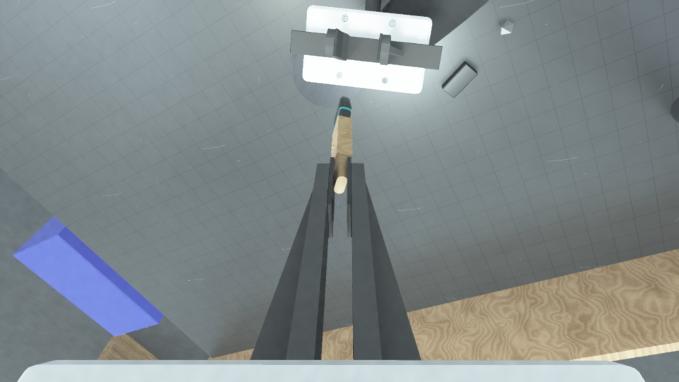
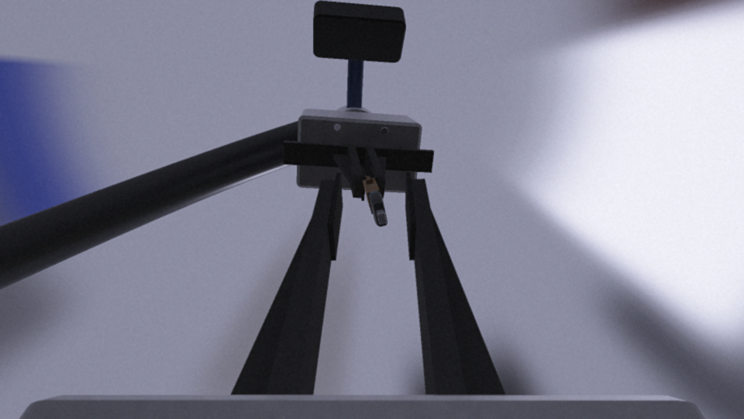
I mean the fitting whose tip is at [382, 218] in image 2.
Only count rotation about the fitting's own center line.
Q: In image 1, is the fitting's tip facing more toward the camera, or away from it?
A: away

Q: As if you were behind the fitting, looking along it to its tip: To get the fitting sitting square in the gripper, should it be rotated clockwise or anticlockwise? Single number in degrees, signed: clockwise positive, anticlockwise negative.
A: -16.1

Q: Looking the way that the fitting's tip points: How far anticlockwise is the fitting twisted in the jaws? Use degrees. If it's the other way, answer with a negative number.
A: -16.1

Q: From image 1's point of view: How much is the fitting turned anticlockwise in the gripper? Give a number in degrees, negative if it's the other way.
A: -16.1

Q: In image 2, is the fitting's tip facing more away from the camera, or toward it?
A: toward
